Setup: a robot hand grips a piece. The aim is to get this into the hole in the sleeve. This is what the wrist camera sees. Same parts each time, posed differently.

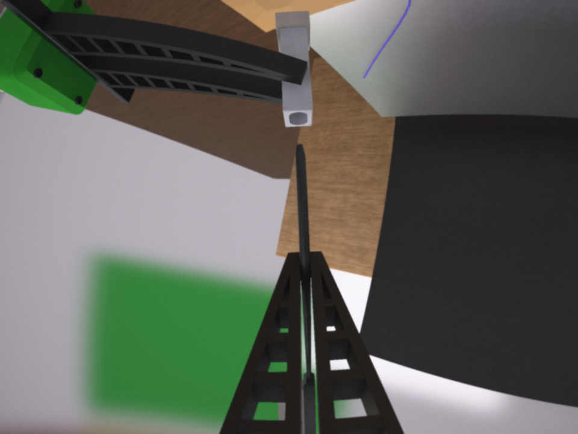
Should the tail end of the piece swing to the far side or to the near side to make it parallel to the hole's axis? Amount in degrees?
0°
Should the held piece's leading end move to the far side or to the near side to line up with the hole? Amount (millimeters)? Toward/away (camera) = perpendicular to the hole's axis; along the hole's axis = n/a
0.0 mm
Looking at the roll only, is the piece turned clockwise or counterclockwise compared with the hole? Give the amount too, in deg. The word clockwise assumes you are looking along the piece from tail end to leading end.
0°
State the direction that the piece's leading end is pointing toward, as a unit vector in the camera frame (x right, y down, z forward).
[-0.04, -1.00, 0.09]
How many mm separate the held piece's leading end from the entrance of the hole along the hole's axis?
10.4 mm

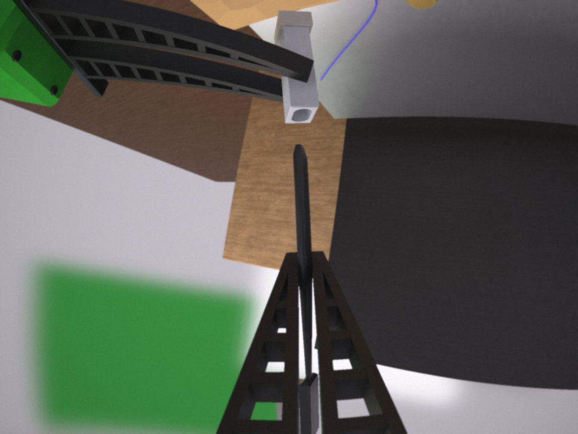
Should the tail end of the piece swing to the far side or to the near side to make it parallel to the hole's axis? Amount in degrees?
0°
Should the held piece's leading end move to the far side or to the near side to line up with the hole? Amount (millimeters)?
Far side, 2.2 mm
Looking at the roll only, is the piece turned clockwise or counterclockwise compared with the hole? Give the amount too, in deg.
Counterclockwise, 27°
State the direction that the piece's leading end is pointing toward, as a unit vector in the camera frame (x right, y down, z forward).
[-0.04, -1.00, 0.09]
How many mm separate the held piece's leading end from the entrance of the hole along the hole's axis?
12.6 mm

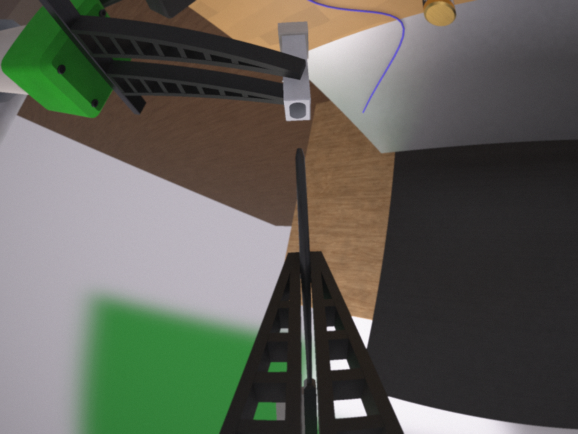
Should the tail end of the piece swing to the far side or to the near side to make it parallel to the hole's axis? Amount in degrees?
0°
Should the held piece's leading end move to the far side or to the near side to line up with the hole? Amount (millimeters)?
Far side, 0.6 mm
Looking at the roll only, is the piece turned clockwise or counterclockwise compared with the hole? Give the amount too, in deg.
0°
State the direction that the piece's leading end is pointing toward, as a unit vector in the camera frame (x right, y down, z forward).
[-0.04, -0.97, 0.25]
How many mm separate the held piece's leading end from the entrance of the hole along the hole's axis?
18.2 mm

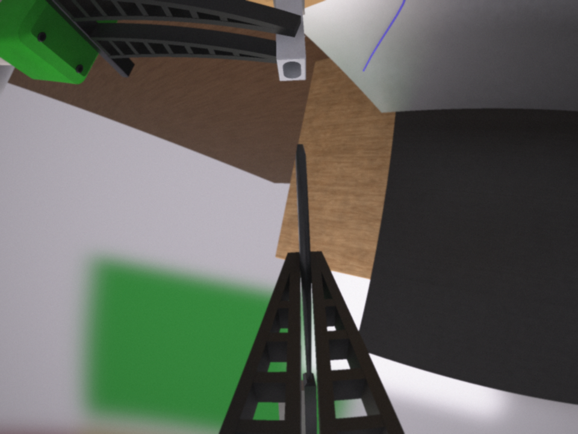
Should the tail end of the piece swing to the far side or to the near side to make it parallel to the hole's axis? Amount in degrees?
Near side, 1°
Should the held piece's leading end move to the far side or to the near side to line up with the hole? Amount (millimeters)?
Near side, 5.3 mm
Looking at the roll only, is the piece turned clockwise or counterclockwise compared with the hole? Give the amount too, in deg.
Clockwise, 3°
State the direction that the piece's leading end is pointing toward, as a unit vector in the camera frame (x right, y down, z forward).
[-0.04, -1.00, 0.09]
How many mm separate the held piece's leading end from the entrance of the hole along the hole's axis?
28.1 mm

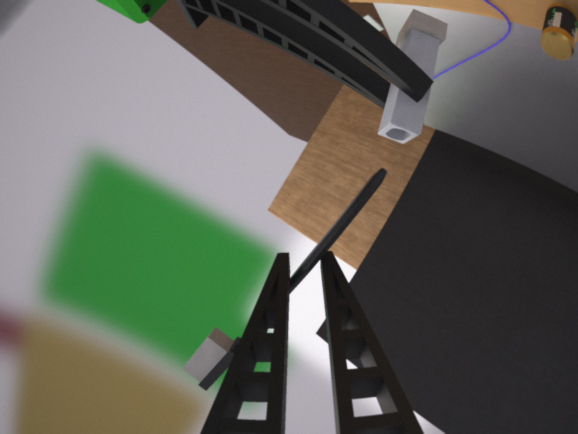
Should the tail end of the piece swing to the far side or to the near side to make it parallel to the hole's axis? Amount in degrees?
Near side, 2°
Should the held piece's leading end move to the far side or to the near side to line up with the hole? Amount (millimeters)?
Near side, 3.1 mm
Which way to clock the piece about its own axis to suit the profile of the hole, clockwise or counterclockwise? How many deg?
Clockwise, 3°
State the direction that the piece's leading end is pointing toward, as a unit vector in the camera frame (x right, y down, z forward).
[0.61, -0.78, -0.16]
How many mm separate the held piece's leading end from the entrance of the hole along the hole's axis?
11.9 mm

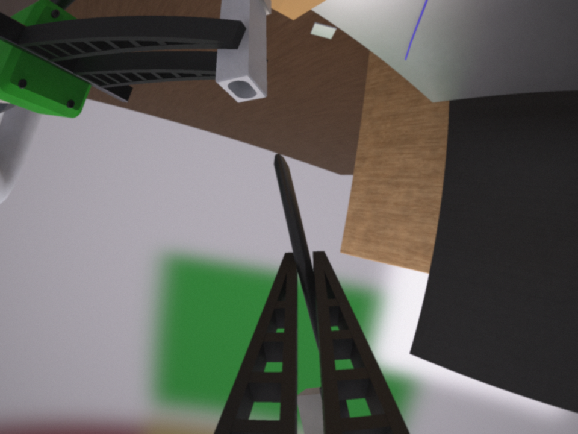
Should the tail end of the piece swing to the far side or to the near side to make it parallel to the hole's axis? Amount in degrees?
Far side, 14°
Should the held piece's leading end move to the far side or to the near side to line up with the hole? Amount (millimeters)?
Near side, 30.3 mm
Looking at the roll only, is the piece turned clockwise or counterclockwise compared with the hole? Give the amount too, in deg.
Counterclockwise, 8°
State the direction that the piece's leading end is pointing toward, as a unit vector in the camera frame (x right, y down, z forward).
[-0.21, -0.92, 0.32]
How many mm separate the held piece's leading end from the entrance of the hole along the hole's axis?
12.3 mm

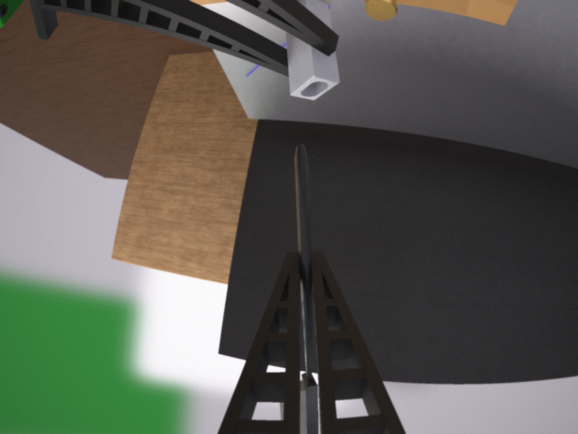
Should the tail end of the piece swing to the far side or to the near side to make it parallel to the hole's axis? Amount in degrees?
Far side, 1°
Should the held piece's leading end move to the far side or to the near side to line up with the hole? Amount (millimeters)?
Near side, 9.0 mm
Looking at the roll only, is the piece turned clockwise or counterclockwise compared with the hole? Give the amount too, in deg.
Counterclockwise, 22°
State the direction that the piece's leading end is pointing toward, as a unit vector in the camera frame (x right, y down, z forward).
[-0.04, -1.00, 0.09]
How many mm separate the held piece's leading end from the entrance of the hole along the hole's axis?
17.1 mm

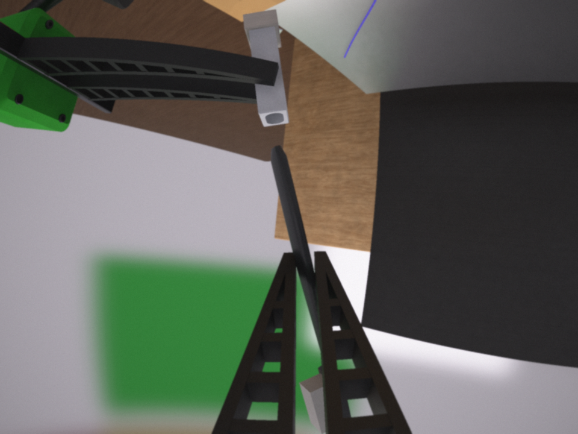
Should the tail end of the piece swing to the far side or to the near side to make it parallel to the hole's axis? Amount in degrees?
Near side, 4°
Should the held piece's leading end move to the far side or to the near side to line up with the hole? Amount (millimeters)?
Far side, 8.5 mm
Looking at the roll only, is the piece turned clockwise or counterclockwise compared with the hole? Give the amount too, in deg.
Clockwise, 26°
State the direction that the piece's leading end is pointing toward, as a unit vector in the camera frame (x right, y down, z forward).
[-0.23, -0.97, -0.04]
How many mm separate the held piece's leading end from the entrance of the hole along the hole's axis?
13.1 mm
